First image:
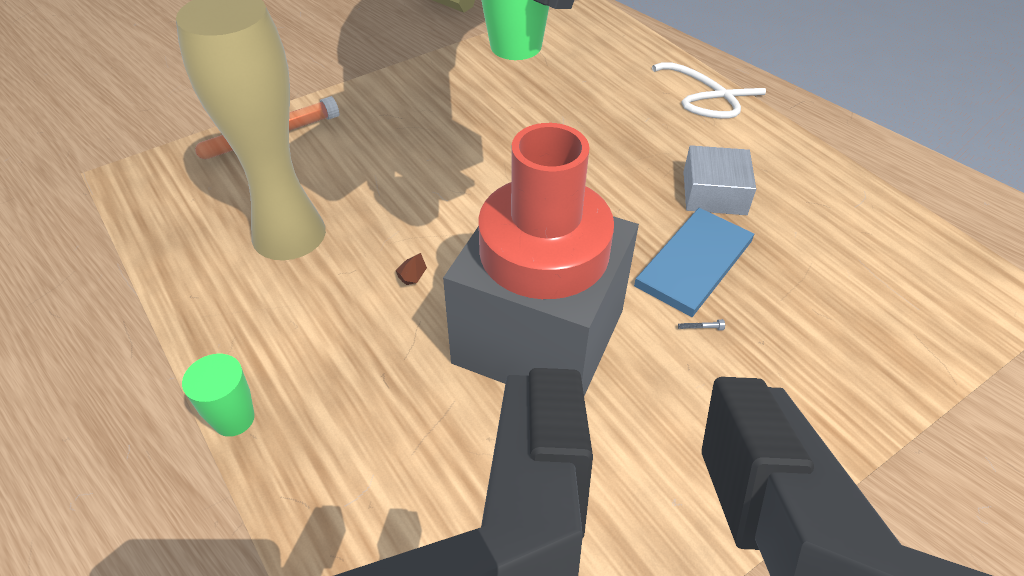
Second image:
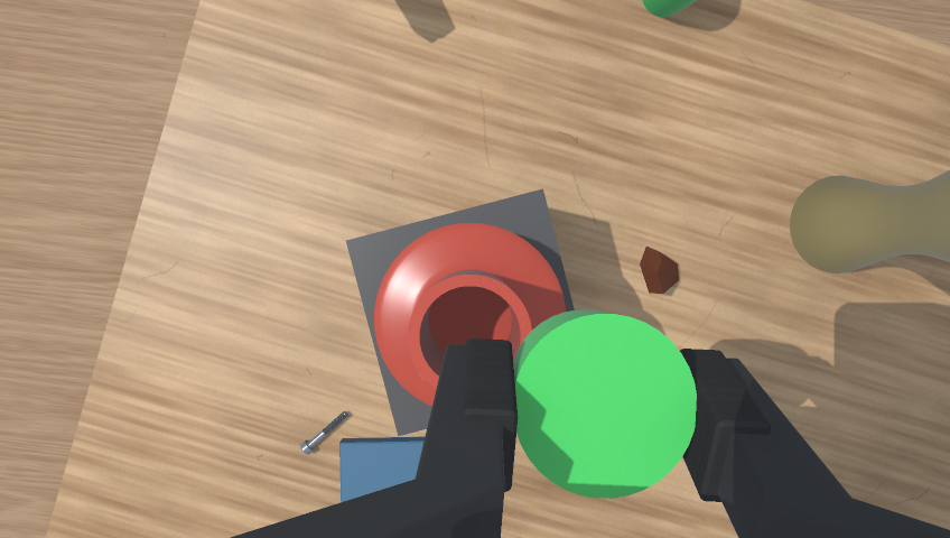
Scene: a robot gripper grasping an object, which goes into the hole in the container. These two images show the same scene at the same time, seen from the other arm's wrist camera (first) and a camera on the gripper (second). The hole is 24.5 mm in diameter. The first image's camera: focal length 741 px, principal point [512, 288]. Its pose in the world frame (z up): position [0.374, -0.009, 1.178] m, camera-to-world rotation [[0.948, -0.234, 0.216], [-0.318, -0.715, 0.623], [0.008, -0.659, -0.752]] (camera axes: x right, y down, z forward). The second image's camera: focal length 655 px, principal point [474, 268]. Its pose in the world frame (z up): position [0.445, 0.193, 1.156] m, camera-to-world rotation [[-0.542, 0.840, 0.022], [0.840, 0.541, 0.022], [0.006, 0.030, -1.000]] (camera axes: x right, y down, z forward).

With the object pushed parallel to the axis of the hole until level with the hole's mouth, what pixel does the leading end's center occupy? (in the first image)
[515, 127]
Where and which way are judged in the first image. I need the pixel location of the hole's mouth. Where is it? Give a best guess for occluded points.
[550, 146]
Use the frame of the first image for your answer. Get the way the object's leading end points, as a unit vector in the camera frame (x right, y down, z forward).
[0.01, 0.65, 0.76]
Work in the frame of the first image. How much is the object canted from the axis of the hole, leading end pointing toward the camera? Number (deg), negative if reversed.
-1
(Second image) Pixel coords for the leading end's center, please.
[566, 366]
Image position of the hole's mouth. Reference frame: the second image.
[470, 336]
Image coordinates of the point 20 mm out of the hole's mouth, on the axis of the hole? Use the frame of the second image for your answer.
[469, 349]
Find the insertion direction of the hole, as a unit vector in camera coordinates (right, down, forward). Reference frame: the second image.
[-0.01, -0.03, 1.00]
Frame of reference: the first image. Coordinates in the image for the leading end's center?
[516, 45]
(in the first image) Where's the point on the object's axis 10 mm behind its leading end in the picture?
[516, 20]
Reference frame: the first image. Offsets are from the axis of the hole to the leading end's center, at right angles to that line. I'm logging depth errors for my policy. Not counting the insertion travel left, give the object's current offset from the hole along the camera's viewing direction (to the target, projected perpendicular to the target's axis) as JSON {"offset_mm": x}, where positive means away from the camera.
{"offset_mm": 11.4}
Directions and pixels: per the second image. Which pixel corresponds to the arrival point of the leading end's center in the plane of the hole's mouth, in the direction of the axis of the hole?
[545, 339]
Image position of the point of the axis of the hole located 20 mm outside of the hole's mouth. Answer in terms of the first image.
[553, 102]
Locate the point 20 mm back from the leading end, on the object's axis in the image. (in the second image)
[586, 386]
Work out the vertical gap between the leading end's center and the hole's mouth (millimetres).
35.9
